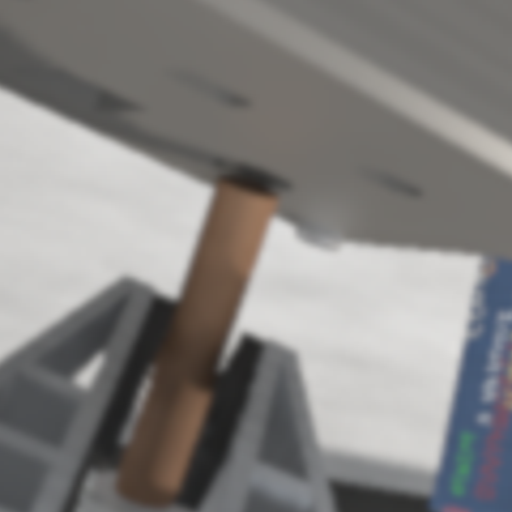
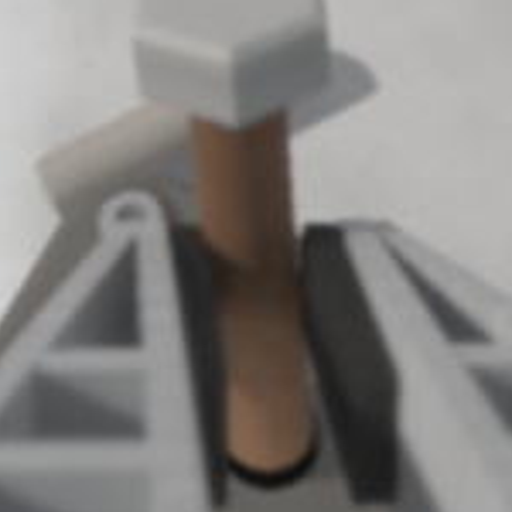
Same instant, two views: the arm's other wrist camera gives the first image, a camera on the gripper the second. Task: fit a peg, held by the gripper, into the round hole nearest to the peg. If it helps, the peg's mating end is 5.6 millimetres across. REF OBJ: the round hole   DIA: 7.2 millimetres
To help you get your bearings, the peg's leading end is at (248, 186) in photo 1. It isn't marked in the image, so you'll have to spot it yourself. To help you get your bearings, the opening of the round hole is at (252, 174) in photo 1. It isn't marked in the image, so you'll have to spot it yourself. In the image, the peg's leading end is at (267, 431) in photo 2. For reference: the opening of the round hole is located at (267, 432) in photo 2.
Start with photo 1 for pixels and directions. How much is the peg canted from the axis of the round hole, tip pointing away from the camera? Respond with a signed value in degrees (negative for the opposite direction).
-22
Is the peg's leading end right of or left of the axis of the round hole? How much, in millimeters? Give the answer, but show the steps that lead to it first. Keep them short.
Tip at (248, 186), round hole at (252, 174)
Gap along the axis ≈ 1.2 mm
Pushed straight in, it lands at (253, 173)
Its miss has a component of 0.0 px right
Scale that way ≈ 11.8 px/mm
Offset = 0.0 / 11.8 = 0.0 mm
Final answer: 0.0 mm
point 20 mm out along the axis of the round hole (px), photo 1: (179, 396)
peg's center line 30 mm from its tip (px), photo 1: (143, 497)
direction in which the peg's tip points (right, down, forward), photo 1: [0.35, -0.91, -0.23]
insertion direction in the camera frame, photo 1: [0.29, -0.95, 0.14]
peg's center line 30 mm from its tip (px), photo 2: (232, 60)
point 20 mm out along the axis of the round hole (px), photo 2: (260, 318)
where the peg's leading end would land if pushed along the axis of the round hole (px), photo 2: (268, 436)
